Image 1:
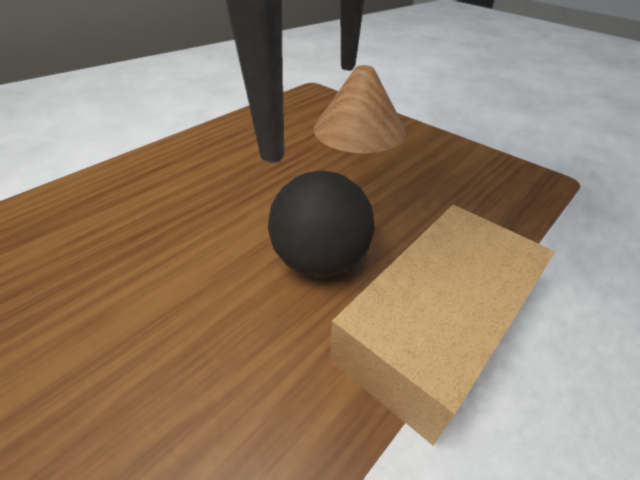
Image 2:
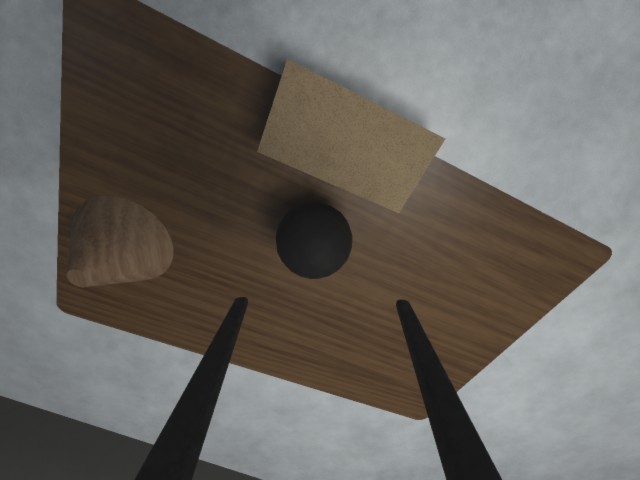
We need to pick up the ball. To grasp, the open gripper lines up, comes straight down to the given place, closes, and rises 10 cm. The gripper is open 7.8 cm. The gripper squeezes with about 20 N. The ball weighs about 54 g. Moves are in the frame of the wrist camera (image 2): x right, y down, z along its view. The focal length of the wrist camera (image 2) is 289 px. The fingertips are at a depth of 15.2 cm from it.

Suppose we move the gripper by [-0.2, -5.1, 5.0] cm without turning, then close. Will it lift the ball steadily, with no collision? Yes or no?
No
